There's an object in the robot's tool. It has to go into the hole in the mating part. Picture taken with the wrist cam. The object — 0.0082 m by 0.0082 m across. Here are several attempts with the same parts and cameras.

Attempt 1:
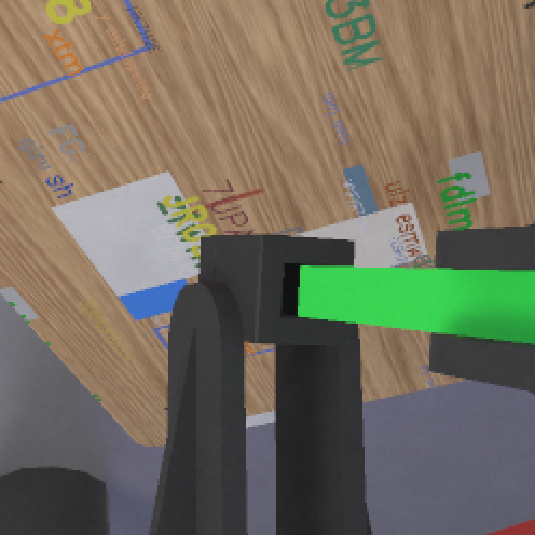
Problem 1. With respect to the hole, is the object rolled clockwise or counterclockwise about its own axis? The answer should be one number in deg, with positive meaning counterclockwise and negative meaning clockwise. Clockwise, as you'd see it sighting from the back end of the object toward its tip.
0
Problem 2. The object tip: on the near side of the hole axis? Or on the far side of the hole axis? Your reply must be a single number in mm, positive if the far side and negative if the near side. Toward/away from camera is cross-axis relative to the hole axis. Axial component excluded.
0
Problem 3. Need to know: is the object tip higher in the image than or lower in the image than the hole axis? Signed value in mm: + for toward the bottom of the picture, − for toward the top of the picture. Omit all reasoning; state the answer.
0
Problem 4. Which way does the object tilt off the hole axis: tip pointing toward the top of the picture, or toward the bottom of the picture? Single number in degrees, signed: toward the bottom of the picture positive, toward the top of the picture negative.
0
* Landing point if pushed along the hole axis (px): [306, 291]

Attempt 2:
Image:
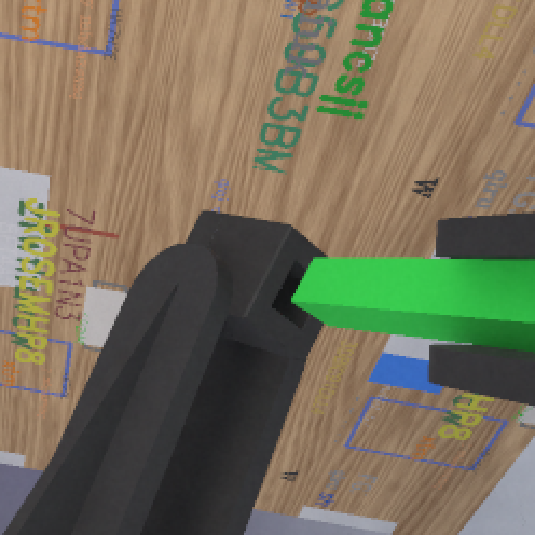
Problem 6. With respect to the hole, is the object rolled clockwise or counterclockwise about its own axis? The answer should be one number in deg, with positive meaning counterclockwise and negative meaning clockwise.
-1
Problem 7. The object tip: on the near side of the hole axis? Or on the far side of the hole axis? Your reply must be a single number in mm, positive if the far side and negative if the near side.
-4
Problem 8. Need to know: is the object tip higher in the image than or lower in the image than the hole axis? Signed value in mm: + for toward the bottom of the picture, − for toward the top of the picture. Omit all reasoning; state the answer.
-1
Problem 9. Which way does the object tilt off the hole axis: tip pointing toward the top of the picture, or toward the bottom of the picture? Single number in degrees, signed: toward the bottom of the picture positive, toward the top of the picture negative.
5
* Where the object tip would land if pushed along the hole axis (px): [283, 283]
